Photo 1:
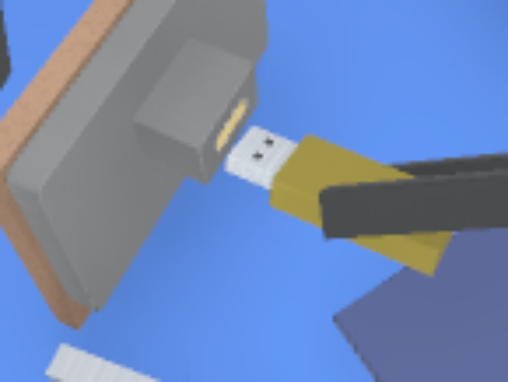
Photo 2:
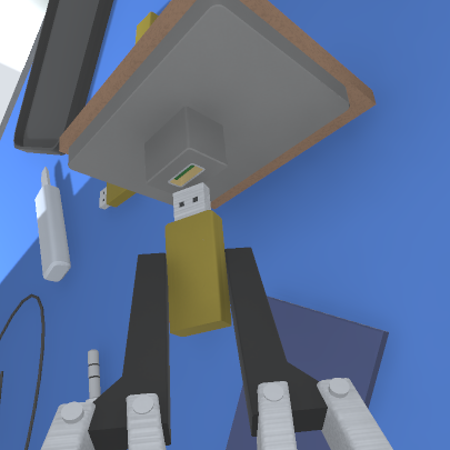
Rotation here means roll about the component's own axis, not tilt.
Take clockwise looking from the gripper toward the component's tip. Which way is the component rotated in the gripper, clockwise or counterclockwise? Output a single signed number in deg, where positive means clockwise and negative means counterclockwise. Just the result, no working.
-30
